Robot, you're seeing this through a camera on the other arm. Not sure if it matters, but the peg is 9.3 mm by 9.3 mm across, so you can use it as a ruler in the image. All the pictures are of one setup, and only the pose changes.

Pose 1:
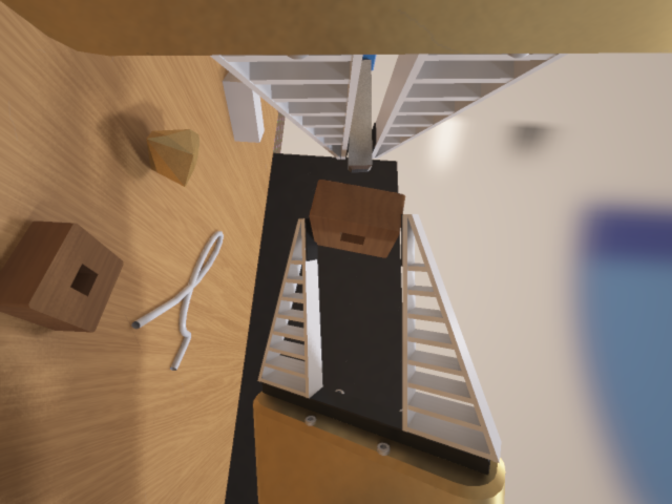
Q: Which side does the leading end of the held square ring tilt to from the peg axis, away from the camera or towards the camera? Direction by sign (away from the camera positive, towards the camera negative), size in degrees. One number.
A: 22
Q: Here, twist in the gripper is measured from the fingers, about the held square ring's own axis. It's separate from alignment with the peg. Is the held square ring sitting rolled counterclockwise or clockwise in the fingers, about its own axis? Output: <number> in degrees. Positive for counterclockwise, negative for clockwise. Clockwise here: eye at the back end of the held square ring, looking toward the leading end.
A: -29

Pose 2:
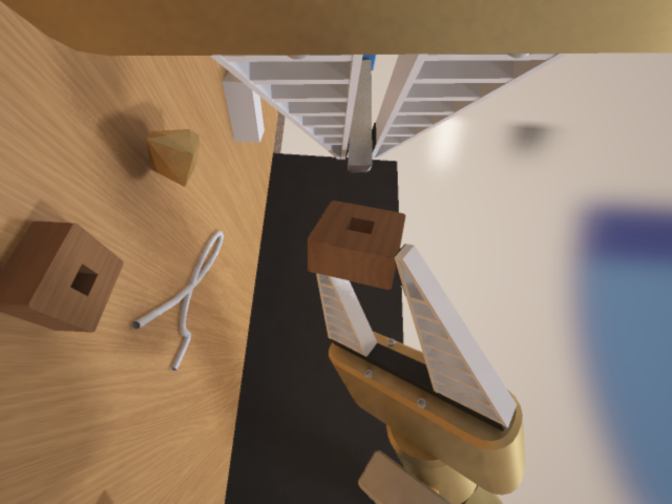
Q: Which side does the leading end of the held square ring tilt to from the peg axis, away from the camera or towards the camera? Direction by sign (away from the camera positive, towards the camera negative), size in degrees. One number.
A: -33
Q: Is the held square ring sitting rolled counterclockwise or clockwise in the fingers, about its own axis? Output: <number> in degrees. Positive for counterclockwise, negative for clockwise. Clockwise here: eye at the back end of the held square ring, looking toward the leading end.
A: -28

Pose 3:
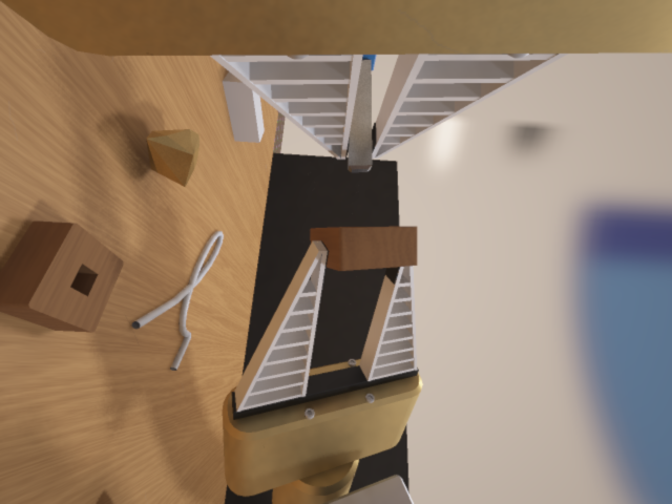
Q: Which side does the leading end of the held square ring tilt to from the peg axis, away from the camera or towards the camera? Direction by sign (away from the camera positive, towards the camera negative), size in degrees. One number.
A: 0
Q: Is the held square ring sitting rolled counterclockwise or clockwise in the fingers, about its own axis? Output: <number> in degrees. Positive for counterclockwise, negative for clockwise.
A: 0

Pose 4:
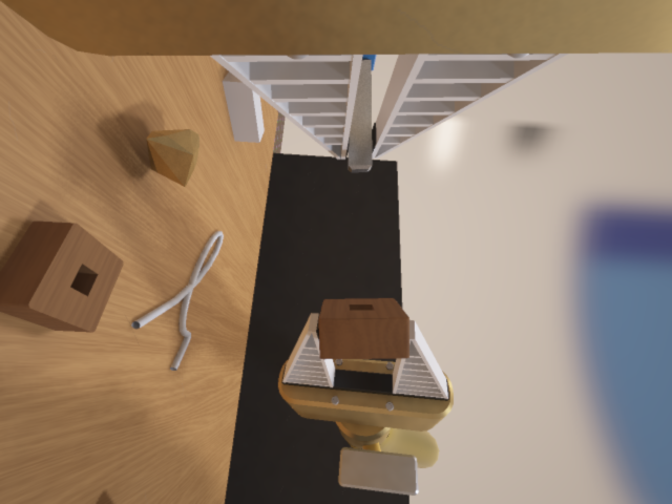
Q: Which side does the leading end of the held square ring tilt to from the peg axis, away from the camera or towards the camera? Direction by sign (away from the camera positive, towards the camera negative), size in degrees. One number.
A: 1
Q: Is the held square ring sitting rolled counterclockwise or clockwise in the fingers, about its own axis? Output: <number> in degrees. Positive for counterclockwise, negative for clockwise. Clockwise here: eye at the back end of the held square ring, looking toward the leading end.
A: -7

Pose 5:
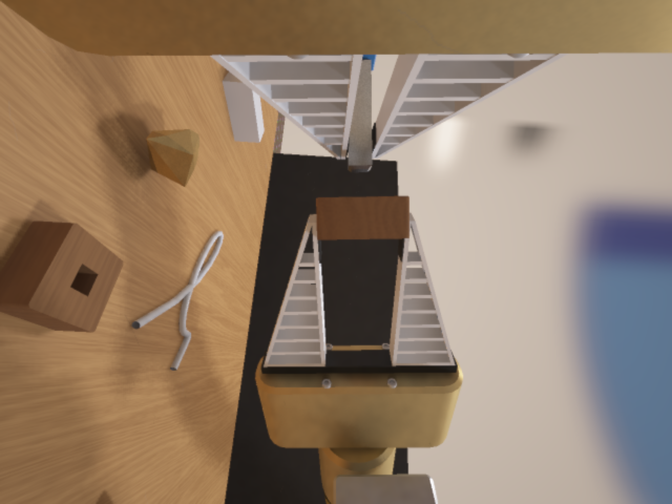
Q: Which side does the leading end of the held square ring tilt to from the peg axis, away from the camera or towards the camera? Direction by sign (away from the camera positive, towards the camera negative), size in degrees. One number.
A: 0
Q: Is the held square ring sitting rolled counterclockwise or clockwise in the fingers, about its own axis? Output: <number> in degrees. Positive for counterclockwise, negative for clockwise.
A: 0

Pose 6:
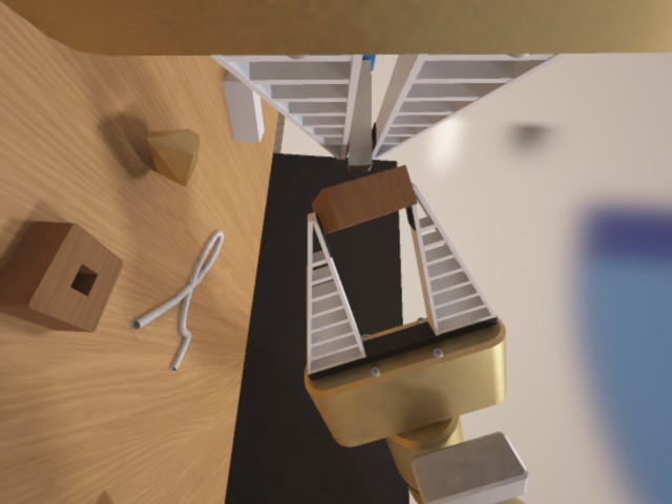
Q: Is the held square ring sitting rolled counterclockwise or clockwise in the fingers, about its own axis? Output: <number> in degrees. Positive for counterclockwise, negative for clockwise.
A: -14

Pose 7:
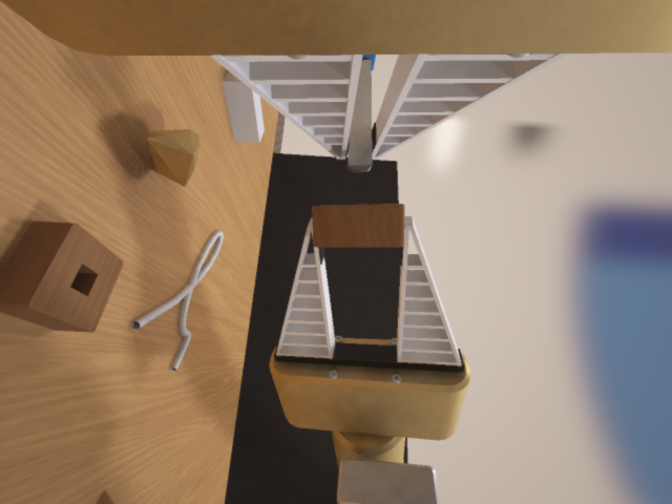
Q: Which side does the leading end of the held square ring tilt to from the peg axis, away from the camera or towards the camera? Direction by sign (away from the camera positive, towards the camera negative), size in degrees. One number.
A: -5
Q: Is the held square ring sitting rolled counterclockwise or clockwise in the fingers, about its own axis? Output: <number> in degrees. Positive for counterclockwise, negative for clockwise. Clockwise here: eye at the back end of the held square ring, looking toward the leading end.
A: 0

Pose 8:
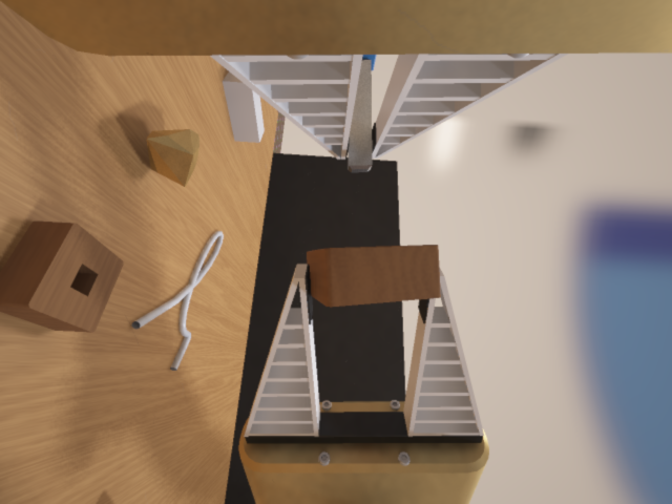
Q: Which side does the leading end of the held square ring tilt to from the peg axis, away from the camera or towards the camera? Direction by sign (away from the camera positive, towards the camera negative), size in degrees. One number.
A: 5
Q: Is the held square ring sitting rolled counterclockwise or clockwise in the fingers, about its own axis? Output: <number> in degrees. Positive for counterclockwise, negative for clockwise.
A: -15
